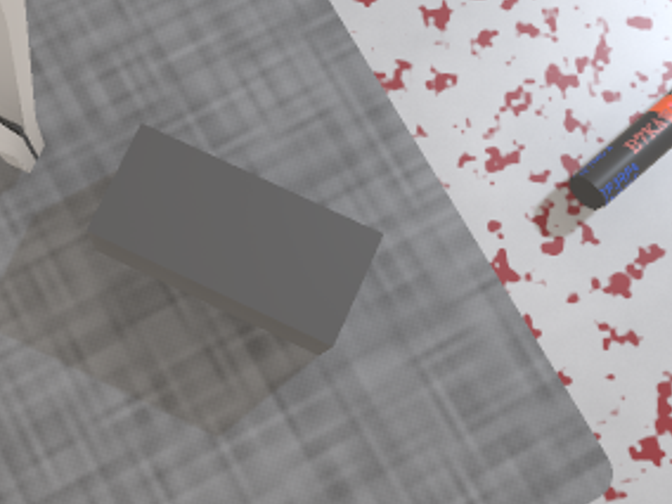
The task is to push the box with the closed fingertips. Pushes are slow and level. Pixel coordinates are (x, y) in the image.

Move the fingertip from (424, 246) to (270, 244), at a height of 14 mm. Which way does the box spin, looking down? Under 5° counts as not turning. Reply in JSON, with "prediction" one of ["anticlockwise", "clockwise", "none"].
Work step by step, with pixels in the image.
In the image, it goes mostly left.
The center of mass is at (232, 242).
The push's line passes through the center of mass.
Pushing left, through the center of mass, slides it with almost no turn.
Answer: {"prediction": "none"}
